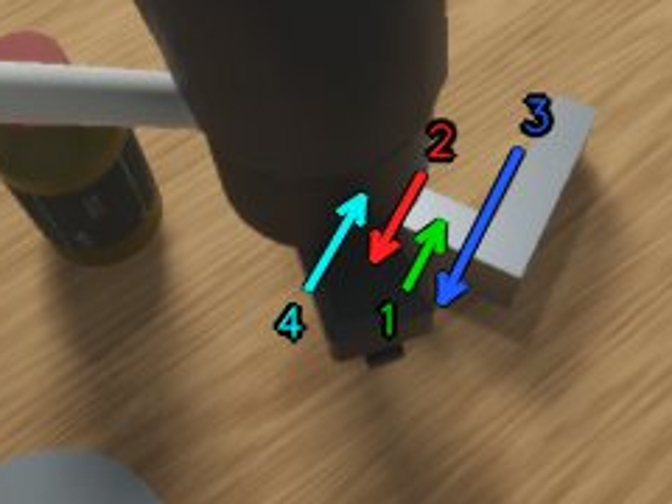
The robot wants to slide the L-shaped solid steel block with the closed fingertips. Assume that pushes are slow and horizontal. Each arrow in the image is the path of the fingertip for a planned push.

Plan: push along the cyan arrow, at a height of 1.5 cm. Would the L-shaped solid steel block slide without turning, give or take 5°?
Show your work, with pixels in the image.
The push goes from (308, 288) to (362, 197).
In the image, it goes mostly up.
The center of mass is at (486, 211).
The push's line passes left of the center of mass.
Pushing up, left of the center of mass, turns it clockwise.
Answer: No
